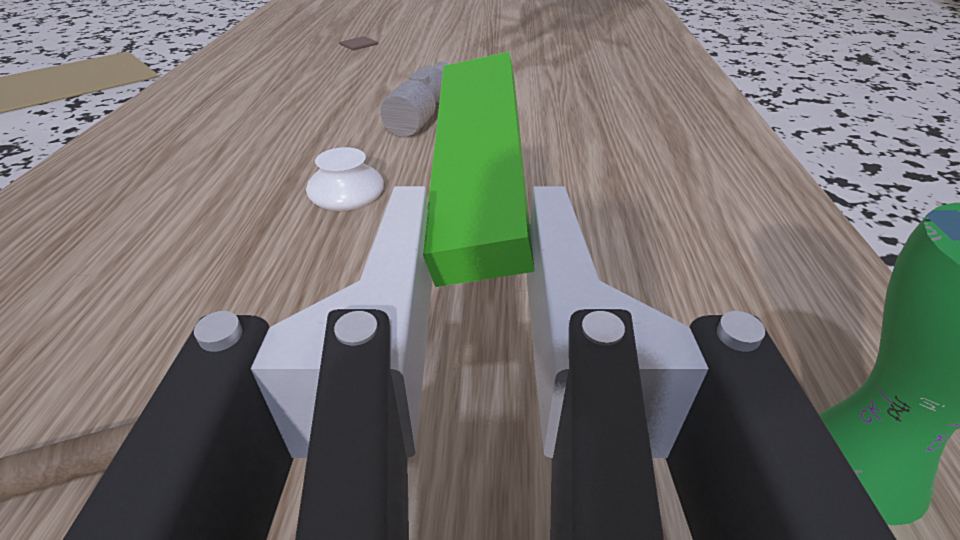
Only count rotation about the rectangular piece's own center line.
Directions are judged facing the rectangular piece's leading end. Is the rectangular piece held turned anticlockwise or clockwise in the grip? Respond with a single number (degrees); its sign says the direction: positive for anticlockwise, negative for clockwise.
-12.3
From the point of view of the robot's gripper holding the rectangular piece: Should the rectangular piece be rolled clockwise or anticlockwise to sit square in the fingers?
clockwise
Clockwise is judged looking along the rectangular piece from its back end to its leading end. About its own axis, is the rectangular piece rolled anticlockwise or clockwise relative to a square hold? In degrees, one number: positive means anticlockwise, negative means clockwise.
12.3
